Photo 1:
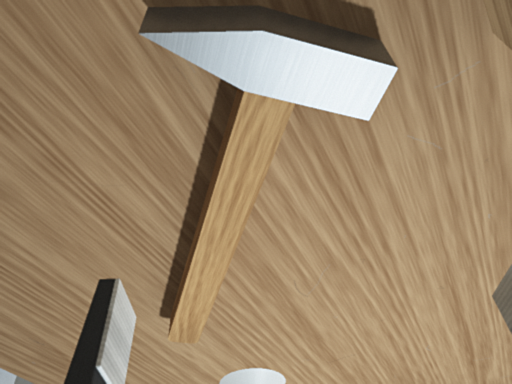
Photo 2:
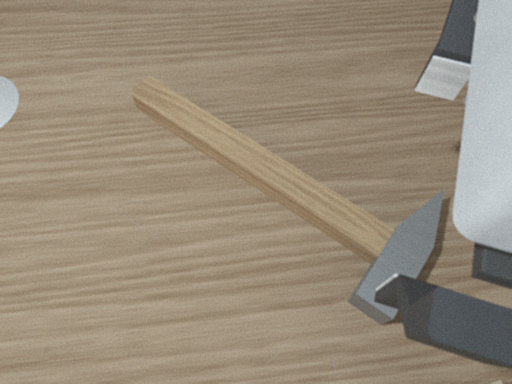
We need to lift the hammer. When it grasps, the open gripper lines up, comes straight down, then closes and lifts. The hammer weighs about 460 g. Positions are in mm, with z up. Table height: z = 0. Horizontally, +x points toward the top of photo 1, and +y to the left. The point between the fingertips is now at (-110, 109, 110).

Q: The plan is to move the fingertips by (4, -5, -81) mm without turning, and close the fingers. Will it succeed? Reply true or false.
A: false

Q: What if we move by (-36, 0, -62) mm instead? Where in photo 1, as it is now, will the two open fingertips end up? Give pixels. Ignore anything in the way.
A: (168, 222) and (407, 209)

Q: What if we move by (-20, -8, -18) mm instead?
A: (171, 284) and (477, 266)
